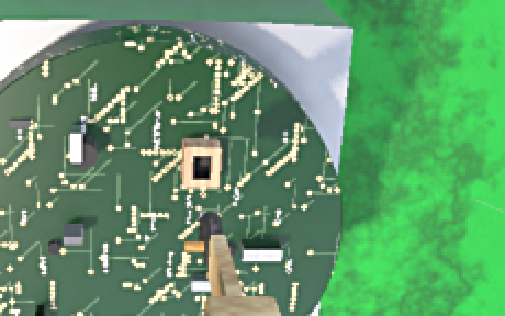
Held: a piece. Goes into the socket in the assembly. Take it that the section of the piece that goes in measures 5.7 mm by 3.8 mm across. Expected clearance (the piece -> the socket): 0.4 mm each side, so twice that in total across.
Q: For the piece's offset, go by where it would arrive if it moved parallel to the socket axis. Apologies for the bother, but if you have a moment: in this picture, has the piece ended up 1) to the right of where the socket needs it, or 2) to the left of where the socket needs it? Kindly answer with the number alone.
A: 2
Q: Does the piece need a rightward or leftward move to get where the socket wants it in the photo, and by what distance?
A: Rightward, 2.1 mm
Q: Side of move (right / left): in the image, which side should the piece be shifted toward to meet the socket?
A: Right
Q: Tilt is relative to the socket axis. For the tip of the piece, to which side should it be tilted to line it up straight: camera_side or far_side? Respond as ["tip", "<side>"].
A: ["tip", "camera_side"]
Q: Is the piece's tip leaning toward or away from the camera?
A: It's leaning away from the camera.
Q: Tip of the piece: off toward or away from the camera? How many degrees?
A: Away, 2.2°
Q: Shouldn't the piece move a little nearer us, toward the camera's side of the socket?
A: Yes
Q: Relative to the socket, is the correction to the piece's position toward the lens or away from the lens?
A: Toward the lens
